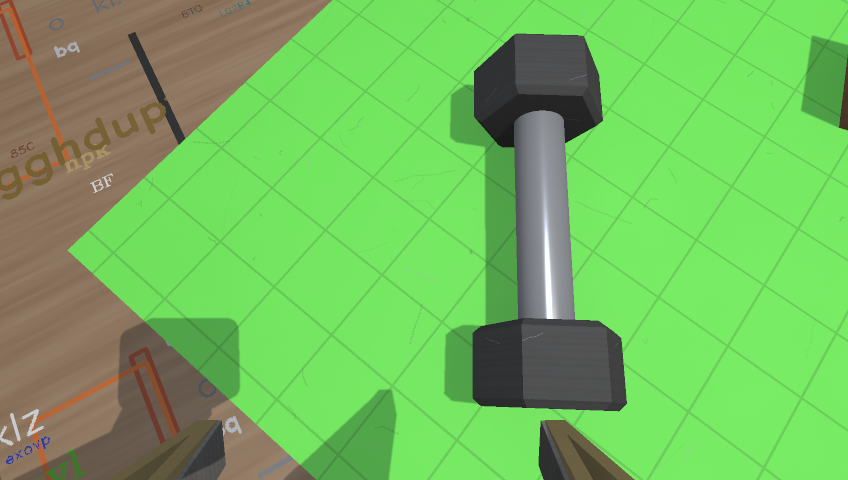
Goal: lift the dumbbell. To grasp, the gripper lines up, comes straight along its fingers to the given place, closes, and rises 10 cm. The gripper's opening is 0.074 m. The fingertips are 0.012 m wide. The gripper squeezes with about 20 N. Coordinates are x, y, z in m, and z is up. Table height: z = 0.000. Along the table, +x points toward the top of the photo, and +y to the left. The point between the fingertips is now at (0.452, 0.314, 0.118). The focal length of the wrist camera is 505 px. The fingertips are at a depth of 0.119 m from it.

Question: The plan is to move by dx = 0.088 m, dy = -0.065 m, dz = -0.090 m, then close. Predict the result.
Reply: It's held firmly, and lifts cleanly.

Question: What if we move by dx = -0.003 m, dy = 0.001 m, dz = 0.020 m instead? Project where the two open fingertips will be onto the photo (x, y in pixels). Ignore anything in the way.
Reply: (181, 465) and (558, 465)

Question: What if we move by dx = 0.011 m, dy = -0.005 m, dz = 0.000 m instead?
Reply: (248, 394) and (555, 393)

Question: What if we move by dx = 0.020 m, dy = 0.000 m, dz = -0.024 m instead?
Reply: (263, 364) and (516, 364)
